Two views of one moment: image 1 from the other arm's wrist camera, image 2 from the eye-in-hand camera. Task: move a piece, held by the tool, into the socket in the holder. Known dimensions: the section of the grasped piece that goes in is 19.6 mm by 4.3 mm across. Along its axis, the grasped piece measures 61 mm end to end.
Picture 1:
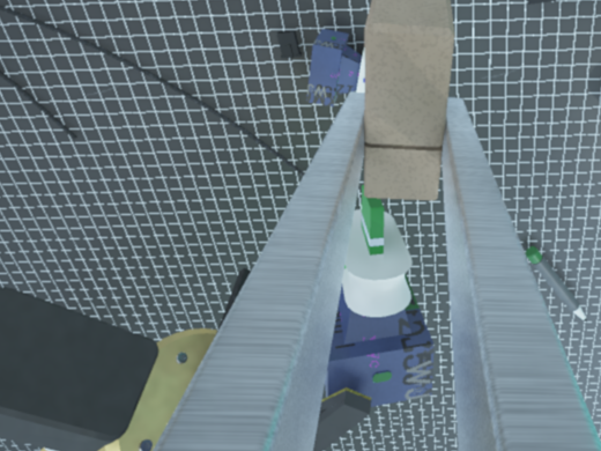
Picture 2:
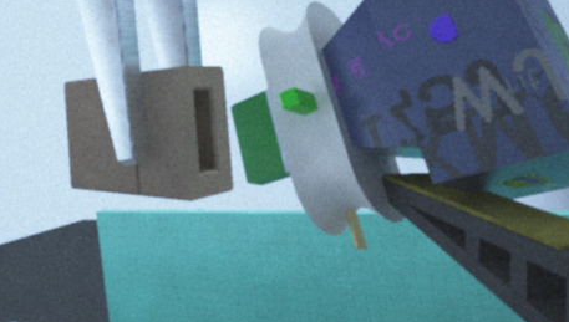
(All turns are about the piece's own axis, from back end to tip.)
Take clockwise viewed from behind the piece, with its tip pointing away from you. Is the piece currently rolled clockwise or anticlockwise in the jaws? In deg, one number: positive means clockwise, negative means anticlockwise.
16
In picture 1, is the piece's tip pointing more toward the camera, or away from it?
toward
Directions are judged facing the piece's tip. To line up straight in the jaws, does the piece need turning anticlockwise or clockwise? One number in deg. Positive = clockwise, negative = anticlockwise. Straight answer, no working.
16
